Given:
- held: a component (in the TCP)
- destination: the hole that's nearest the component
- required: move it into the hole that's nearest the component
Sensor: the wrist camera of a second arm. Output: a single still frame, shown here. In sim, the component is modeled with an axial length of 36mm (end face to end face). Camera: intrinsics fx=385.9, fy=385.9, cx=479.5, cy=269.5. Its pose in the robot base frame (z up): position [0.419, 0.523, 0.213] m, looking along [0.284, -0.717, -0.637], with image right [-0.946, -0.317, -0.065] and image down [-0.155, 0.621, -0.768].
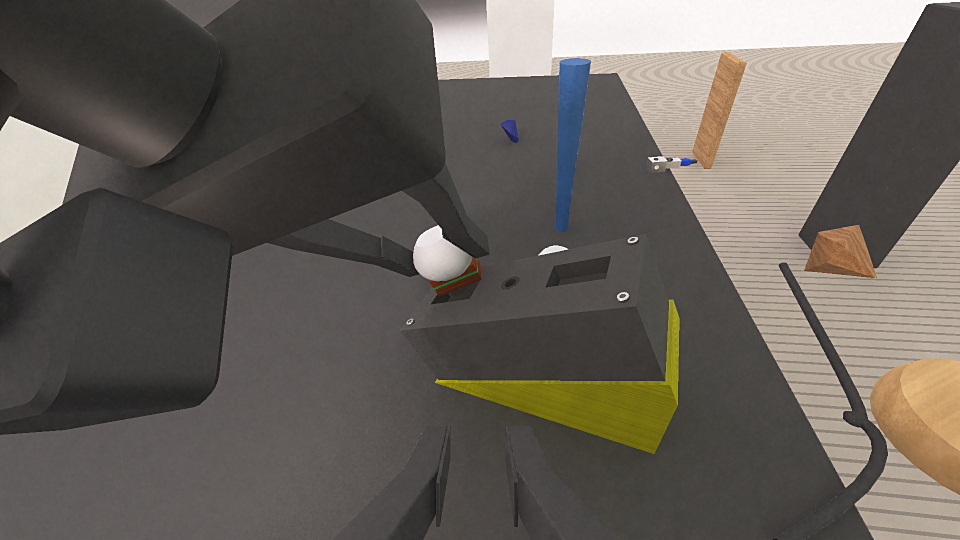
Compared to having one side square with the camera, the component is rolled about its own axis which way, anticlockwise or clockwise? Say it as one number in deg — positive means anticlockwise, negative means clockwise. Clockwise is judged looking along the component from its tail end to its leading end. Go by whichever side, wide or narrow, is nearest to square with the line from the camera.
-18
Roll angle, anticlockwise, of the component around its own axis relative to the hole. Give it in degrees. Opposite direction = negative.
24
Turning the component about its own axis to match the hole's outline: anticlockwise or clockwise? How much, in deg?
clockwise, 24°
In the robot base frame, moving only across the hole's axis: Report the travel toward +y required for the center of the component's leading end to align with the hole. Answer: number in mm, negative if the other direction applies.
9.3
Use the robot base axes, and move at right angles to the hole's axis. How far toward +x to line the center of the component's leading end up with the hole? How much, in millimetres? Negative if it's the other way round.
0.6
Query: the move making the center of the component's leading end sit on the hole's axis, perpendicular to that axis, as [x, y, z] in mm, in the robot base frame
[0.6, 9.3, 0.0]
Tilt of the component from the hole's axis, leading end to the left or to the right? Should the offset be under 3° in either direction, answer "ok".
ok
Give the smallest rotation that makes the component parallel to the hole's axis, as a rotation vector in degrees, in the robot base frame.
[5, 5, -2]
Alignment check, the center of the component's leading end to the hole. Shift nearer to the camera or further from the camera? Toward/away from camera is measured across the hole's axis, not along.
nearer
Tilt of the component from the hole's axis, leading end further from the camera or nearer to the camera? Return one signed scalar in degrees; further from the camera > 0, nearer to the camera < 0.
7
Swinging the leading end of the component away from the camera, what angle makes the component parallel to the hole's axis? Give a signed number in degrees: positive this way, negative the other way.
-7
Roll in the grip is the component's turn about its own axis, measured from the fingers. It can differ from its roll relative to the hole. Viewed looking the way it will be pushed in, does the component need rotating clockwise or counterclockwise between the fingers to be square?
clockwise
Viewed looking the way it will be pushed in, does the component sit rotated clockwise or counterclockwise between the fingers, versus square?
counterclockwise
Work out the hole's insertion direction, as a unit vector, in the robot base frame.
[-0.43, 0.03, -0.90]
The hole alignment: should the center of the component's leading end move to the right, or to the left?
left
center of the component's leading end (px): (460,280)
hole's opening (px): (455,291)
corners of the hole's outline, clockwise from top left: (443,285), (481,279), (469,298), (430,304)
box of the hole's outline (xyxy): [430, 279, 481, 304]
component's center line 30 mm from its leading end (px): (437,243)
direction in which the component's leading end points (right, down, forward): [0.42, 0.73, 0.54]
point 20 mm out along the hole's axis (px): (438,266)
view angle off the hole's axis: 64°
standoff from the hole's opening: 1.6 mm
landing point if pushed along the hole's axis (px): (461,282)
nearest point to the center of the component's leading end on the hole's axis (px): (454,289)
